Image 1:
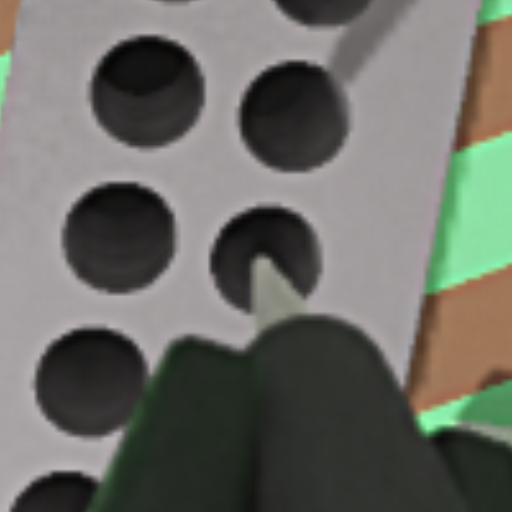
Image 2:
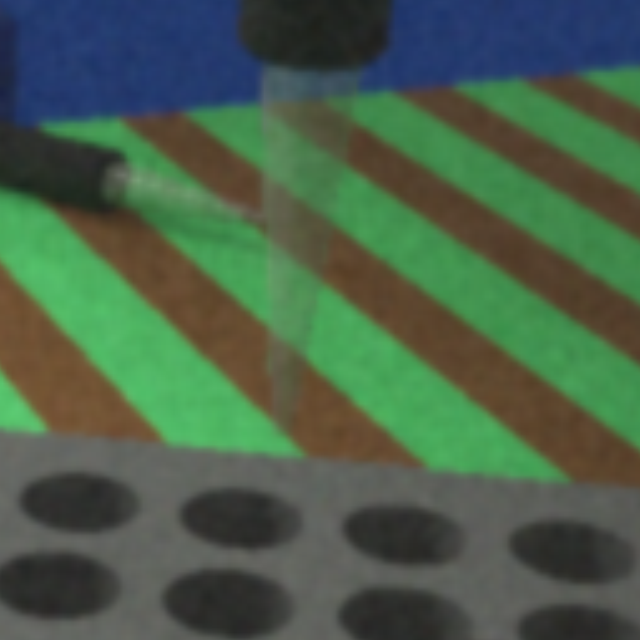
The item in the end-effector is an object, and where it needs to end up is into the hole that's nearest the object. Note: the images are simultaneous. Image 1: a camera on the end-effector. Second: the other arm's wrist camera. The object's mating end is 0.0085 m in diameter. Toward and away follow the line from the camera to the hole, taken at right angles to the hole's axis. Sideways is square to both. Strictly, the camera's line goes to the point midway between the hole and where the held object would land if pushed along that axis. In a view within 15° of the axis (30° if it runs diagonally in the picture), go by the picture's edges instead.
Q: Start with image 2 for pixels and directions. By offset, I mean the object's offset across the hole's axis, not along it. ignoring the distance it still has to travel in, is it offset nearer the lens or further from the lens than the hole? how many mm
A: further from the lens, 3 mm
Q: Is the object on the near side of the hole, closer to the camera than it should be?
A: No
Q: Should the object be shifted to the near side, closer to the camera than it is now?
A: Yes
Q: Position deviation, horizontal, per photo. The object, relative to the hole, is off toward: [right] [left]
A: Right
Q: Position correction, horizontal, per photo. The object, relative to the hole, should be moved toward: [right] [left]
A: Left
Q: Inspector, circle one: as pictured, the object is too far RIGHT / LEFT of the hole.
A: Right
